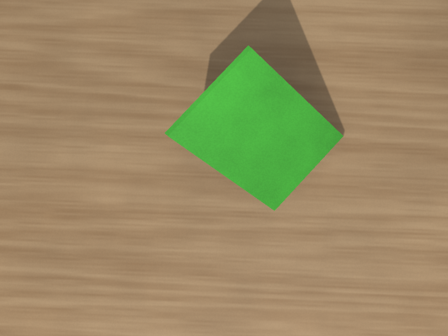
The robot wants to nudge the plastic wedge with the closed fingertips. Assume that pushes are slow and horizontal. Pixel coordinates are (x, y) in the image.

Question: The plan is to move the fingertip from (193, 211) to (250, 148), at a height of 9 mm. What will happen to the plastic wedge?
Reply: It slides, and turns counterclockwise by about 10° (seen from above).
